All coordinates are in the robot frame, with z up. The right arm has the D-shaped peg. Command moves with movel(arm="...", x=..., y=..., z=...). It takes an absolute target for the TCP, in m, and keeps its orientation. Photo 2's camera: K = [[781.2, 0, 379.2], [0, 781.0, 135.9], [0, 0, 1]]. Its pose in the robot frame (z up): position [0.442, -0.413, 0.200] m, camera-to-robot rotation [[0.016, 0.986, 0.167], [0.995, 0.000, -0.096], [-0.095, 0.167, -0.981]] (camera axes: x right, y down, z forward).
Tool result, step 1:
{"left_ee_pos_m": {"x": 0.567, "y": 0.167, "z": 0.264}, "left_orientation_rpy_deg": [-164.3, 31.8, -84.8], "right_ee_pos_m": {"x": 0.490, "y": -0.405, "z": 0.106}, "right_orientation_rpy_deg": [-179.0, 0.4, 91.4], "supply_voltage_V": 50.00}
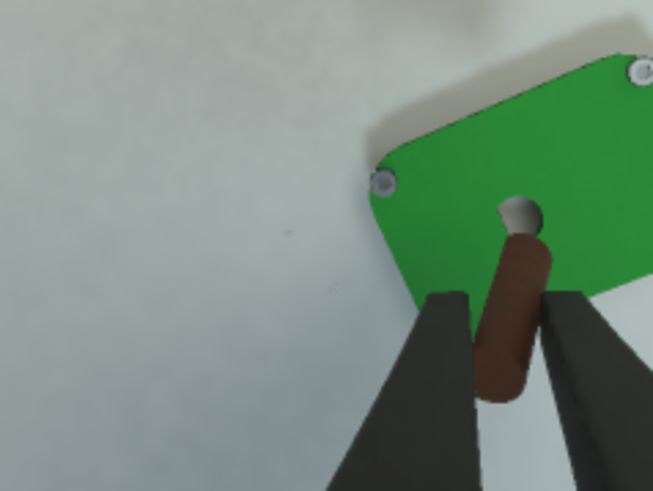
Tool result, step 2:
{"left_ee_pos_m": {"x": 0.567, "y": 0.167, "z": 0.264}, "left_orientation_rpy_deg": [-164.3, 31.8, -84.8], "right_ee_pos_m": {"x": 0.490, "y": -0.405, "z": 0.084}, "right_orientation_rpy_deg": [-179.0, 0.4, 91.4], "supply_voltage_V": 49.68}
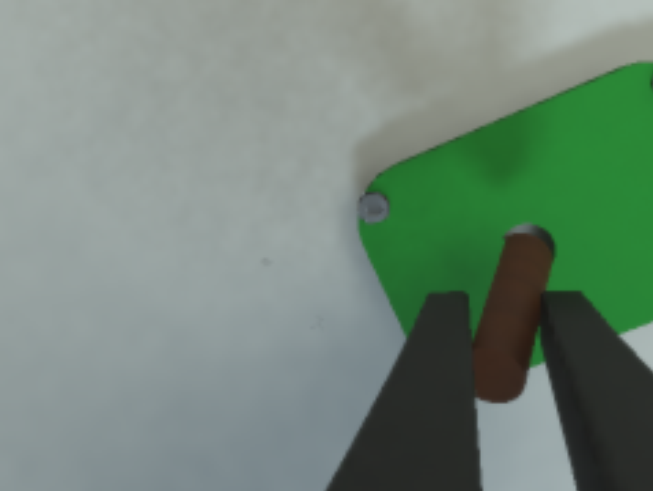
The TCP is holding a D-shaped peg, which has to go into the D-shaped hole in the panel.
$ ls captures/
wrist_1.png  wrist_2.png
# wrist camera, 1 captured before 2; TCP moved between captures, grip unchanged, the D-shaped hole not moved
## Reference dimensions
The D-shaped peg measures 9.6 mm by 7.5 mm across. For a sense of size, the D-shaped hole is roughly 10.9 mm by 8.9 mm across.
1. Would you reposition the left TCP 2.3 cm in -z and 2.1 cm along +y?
movel(arm="left", x=0.567, y=0.188, z=0.241)
